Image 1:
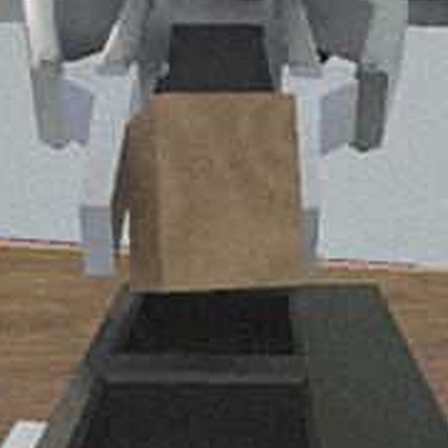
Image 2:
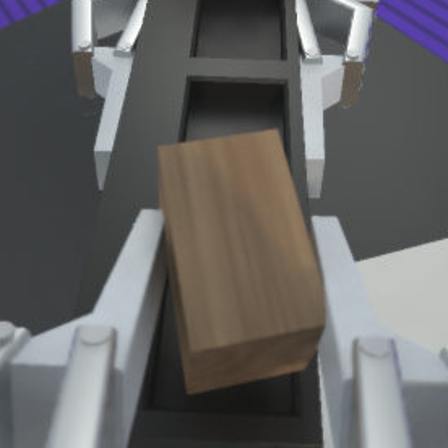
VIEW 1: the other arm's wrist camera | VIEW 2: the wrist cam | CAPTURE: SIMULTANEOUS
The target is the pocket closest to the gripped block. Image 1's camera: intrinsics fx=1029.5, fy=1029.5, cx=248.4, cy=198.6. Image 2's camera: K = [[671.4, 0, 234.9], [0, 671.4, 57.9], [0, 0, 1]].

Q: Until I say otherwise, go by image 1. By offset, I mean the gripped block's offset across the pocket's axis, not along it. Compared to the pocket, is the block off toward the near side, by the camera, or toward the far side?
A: Toward the near side, 1.0 mm.
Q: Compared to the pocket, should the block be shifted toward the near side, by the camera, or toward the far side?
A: Toward the far side, 1.0 mm.
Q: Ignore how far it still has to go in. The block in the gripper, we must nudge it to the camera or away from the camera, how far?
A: Away from the camera, 1.0 mm.
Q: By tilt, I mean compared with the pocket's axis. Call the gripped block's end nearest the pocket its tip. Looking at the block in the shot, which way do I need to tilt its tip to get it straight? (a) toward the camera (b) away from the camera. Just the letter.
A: b
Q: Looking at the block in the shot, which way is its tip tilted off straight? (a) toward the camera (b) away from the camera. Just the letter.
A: a
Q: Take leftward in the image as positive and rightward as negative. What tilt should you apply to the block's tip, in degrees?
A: 3.2°
